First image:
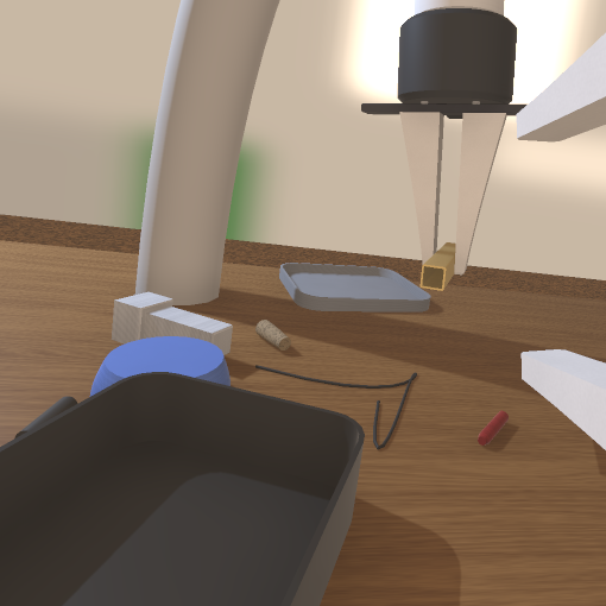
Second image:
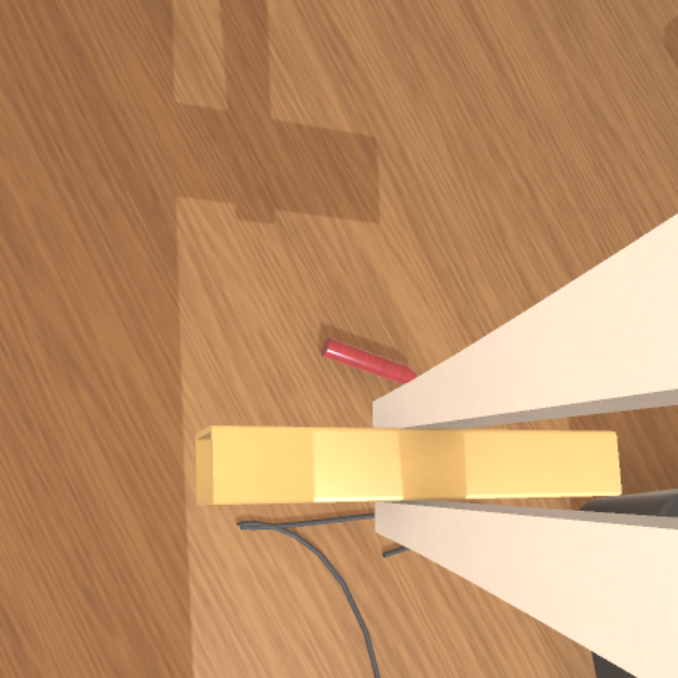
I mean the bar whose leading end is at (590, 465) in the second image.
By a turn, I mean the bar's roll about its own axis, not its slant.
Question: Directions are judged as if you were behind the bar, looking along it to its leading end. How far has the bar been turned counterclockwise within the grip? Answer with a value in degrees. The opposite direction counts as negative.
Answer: 3.2

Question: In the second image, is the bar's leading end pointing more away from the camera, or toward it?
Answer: away

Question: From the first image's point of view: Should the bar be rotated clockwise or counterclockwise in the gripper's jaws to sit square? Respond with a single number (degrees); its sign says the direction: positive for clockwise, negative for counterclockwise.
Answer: -3.2
